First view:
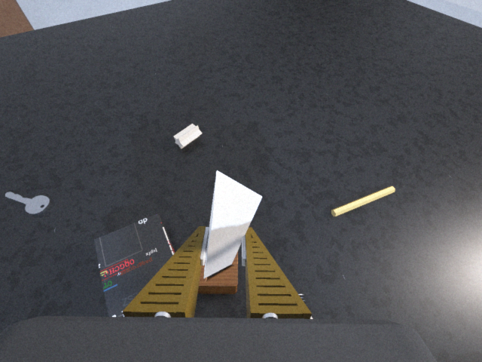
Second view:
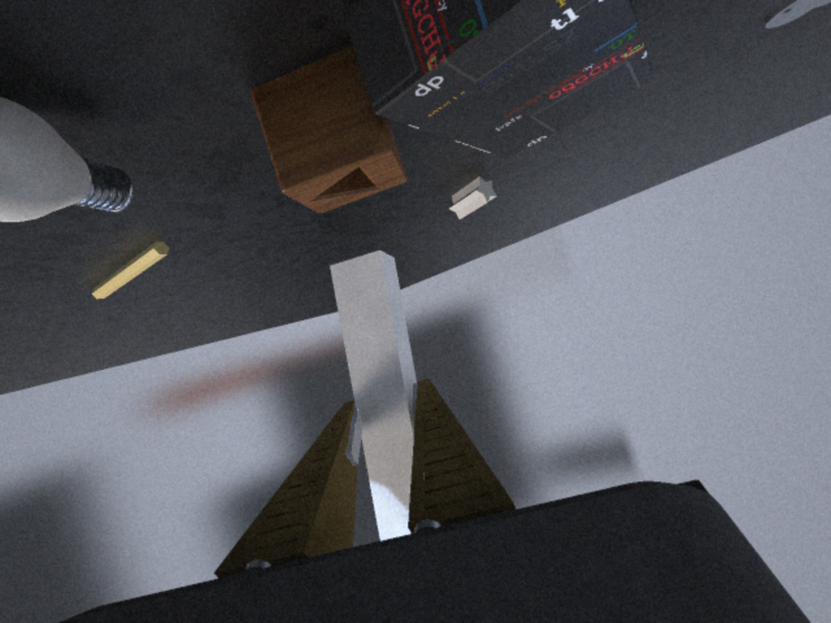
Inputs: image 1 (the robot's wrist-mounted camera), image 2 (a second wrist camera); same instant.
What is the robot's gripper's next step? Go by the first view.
Swing the held part's rear end 7 degrees left, pivoting on its tip. Shift the held part 1 mm right and 6 mm farther from the camera. Then guide it straight in.
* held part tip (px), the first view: (214, 262)
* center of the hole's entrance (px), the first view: (215, 265)
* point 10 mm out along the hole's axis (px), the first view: (215, 261)
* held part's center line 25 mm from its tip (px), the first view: (216, 251)
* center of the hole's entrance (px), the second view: (350, 186)
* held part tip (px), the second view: (368, 258)
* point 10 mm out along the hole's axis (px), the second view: (359, 214)
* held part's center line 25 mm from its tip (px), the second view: (381, 334)
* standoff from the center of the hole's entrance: 26 mm
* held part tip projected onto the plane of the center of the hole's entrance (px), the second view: (344, 181)
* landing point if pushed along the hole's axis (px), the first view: (215, 272)

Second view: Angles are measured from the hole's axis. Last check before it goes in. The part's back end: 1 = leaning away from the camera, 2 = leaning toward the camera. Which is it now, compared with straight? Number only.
1

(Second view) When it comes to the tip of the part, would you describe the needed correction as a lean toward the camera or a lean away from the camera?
Away

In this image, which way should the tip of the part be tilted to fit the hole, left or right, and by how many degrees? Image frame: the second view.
Left, 7 degrees

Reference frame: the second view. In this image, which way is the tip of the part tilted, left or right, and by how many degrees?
Right, 7 degrees

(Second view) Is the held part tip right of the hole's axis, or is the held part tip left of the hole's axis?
left

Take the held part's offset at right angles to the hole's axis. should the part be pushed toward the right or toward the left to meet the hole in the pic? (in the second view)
toward the right
